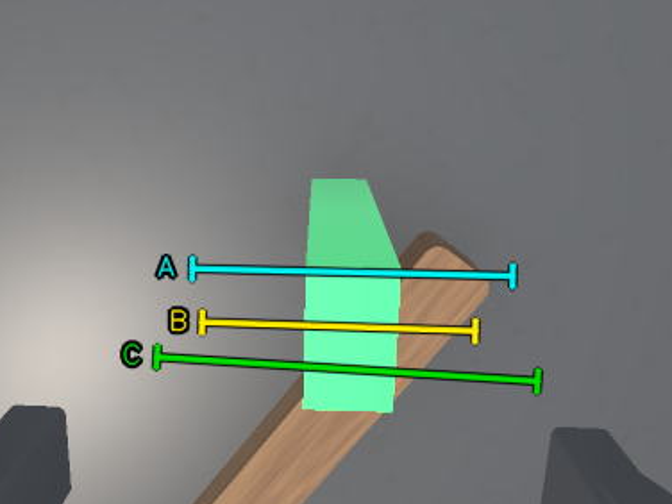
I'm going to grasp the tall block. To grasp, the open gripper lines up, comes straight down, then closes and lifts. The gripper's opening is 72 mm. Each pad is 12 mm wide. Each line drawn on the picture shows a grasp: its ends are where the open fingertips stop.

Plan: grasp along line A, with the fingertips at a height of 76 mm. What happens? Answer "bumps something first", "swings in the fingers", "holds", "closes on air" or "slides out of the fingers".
holds
